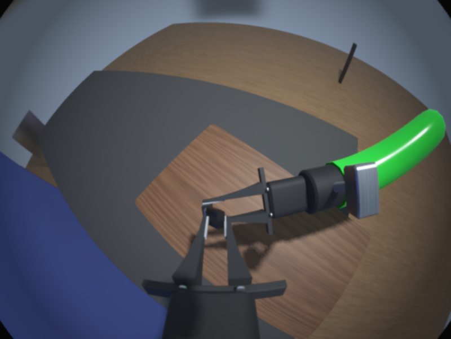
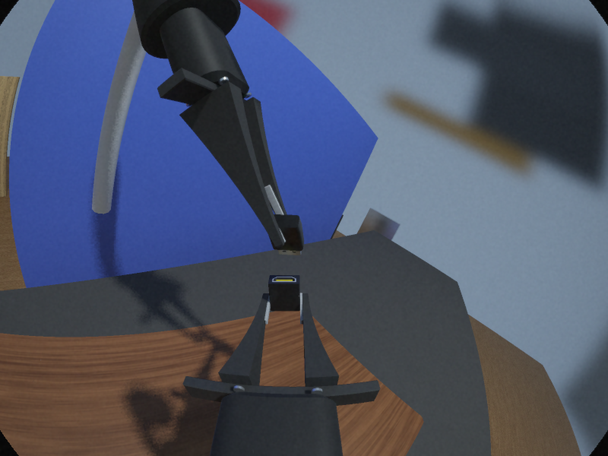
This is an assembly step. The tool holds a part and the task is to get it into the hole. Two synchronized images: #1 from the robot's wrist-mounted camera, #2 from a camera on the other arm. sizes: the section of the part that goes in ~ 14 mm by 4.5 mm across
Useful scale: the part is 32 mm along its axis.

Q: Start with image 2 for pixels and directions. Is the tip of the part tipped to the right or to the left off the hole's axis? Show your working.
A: Tip at [290, 252]
30 mm back along its center line: [283, 222]
If it were straight, that would be at [289, 206]
The difference has a component of 6.6 px to the left
At about 1.78 px/mm, that's 6.6 / 1.78 = 3.7 mm
Its rear end leans asin(3.7 / 30) = 7° that way, so its tip points to the right
So: Right
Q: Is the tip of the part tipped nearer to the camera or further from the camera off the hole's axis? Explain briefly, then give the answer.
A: If it were straight, the part would be seen about 65° from end-on
It's seen about 32° from end-on
Its rear end leans 65 - 32 = 33° nearer to the camera, so its tip points further from the camera
So: Further
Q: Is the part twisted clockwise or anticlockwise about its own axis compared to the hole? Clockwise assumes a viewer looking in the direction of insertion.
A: Clockwise
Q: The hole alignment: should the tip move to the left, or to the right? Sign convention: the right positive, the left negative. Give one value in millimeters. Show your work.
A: Tip at [290, 252], hole at [284, 279]
Gap along the axis ≈ 21.5 mm
Pushed straight in, it lands at [291, 280]
Its miss has a component of 7.1 px to the right
Scale that way ≈ 1.47 px/mm
Offset = 7.1 / 1.47 = 4.8 mm
So: -4.8
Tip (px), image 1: [205, 214]
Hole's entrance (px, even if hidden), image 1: [207, 214]
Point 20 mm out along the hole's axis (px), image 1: [205, 218]
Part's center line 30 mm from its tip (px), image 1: [220, 219]
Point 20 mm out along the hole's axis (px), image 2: [283, 253]
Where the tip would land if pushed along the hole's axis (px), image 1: [207, 210]
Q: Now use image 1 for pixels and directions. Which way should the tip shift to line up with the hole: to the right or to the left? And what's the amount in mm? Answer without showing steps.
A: Left, 0.8 mm
